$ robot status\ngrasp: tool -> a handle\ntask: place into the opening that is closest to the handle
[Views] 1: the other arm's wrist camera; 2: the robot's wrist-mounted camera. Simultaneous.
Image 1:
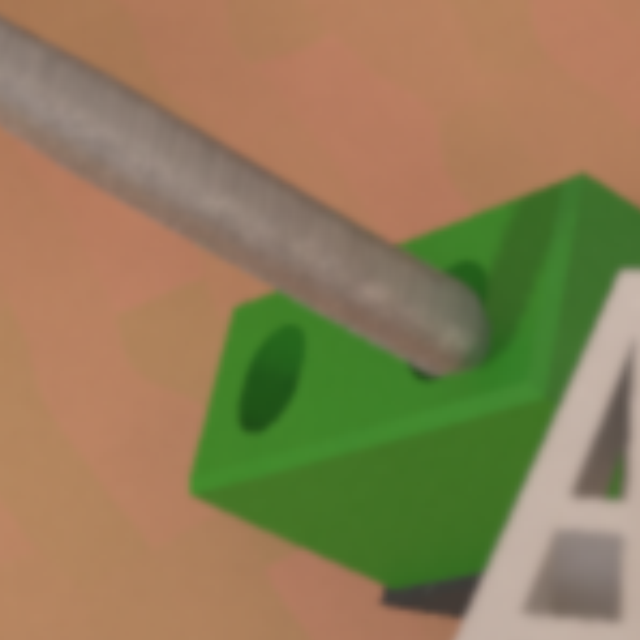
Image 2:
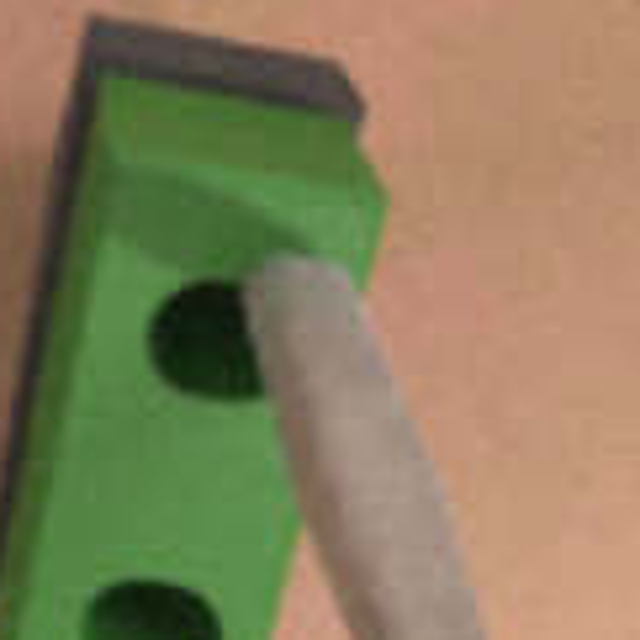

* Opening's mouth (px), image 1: [447, 320]
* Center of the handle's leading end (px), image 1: [474, 344]
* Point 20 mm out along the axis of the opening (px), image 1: [327, 251]
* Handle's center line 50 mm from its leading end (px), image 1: [146, 156]
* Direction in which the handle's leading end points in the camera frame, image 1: [0.70, 0.50, 0.51]
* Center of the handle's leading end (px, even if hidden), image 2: [295, 286]
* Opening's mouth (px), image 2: [221, 342]
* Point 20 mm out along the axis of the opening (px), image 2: [235, 405]
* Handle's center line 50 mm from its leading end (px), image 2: [356, 458]
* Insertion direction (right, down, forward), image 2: [0.05, -0.37, 0.93]
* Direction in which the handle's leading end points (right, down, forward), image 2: [0.05, -0.37, 0.93]
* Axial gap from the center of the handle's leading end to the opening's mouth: 1.4 mm
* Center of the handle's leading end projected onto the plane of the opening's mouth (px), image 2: [294, 282]
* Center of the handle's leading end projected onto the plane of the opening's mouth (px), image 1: [483, 349]
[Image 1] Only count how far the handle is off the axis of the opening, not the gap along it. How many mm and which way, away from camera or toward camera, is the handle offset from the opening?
10.4 mm toward the camera.
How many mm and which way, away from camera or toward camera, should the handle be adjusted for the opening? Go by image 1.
10.4 mm away from the camera.
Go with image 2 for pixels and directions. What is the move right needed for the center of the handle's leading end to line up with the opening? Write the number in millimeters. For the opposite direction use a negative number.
-9.5
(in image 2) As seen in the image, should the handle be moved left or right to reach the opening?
Left
